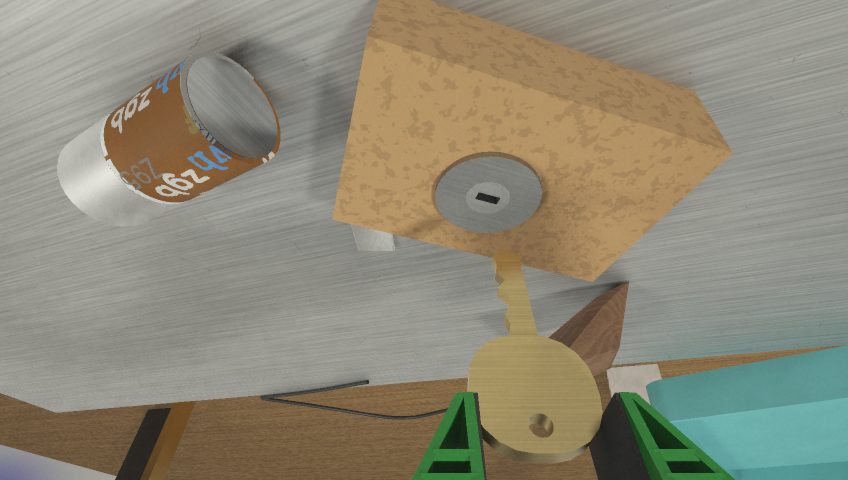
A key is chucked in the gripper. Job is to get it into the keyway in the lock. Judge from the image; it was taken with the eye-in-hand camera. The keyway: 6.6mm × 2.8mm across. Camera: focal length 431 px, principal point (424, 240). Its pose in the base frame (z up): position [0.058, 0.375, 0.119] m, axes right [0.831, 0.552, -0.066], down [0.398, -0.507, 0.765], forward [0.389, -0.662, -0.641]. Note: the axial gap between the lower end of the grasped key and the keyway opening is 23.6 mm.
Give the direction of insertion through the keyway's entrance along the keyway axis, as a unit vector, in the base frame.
[0.00, 0.00, -1.00]

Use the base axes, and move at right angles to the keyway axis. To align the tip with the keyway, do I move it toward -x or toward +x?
+x

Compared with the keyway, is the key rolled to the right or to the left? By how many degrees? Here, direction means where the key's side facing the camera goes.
16.7° left

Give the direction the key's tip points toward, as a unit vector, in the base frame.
[0.03, -0.17, -0.99]

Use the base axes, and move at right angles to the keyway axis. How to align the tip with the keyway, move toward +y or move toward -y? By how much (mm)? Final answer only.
5.6 mm -y

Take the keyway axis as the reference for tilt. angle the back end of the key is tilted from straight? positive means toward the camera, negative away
+8.4°

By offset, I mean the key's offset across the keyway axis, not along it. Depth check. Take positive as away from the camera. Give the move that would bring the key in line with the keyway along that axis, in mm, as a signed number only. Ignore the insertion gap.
+4.7

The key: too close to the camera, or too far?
Too close

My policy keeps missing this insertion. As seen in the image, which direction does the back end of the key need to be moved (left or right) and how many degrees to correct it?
Left, 5.1 degrees

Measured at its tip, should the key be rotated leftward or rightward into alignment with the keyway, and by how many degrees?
Rightward, 5.1°
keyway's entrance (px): (487, 198)
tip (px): (502, 252)
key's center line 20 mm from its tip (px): (516, 318)
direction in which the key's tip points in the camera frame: [0.00, -0.66, 0.76]
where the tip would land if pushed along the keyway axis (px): (498, 185)
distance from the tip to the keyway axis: 5.7 mm
